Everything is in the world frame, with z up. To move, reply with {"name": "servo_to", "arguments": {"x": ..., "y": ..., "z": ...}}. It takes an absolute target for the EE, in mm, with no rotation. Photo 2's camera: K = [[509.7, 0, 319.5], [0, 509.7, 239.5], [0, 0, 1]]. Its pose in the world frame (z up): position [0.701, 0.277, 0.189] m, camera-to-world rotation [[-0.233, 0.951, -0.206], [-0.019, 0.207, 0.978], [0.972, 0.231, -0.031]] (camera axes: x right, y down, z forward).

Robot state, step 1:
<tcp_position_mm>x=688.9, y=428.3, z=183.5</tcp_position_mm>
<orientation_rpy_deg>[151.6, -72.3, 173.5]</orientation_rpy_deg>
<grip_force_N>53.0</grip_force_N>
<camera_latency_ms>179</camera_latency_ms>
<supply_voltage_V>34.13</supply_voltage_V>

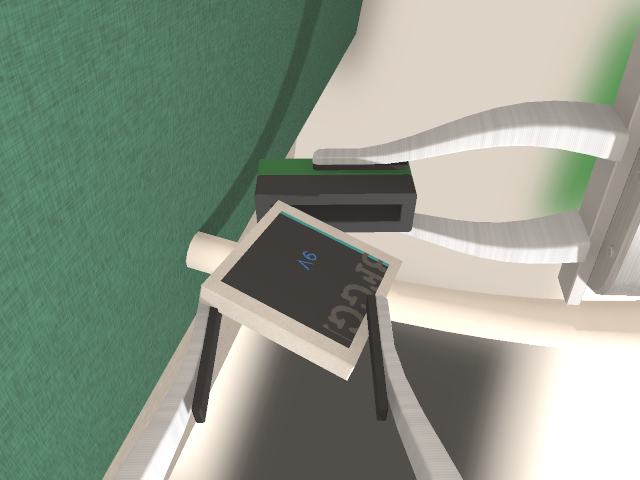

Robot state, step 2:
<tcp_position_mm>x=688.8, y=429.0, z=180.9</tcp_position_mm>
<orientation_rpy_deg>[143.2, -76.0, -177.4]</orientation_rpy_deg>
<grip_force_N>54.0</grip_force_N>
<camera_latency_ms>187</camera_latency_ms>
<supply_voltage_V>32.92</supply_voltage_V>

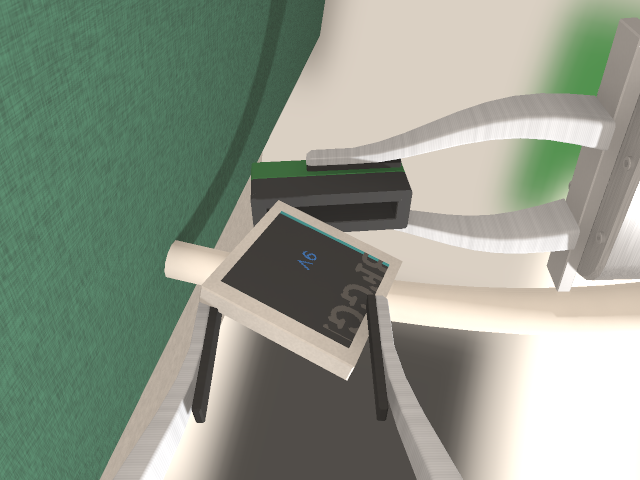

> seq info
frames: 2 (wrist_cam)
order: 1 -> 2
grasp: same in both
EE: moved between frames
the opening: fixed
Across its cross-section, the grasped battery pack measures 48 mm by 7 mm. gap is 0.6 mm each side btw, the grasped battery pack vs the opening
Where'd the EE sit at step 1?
x=688.9, y=428.3, z=183.5
